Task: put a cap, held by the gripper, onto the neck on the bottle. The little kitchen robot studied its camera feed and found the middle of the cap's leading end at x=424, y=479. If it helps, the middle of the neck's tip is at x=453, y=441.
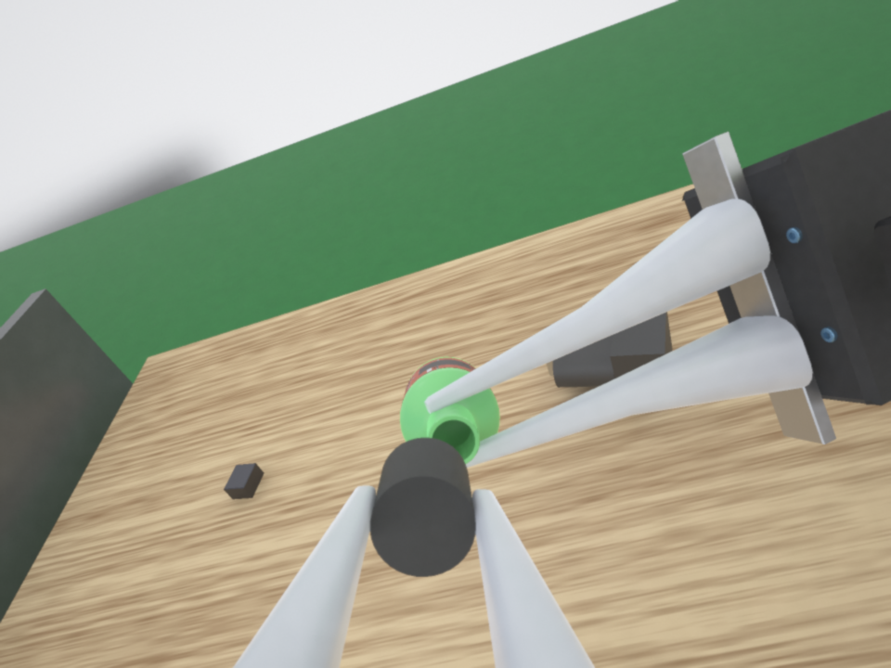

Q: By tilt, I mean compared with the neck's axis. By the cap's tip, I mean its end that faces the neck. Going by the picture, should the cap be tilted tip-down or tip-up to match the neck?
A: tip-down
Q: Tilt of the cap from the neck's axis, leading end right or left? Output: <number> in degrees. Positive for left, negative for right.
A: 0
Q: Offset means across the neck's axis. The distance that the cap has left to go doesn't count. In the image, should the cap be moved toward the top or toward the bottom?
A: Top
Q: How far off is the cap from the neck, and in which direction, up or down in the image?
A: 2.9 mm down
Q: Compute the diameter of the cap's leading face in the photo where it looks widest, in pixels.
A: 88
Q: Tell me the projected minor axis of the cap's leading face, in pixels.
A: 83
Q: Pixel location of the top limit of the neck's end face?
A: x=453, y=415
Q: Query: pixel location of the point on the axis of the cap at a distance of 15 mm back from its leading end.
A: x=423, y=505
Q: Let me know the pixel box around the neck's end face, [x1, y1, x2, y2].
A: [426, 415, 480, 467]
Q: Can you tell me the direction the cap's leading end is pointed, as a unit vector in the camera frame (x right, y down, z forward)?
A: [-0.02, -0.13, 0.99]
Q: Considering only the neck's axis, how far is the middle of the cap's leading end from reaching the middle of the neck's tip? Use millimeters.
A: Can't tell exactly when looking along the axis: probably 14 to 32 mm. A side view would settle it.
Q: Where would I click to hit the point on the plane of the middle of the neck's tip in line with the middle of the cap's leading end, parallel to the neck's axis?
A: x=425, y=451
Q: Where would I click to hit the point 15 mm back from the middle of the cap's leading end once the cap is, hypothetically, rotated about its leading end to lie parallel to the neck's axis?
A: x=424, y=500
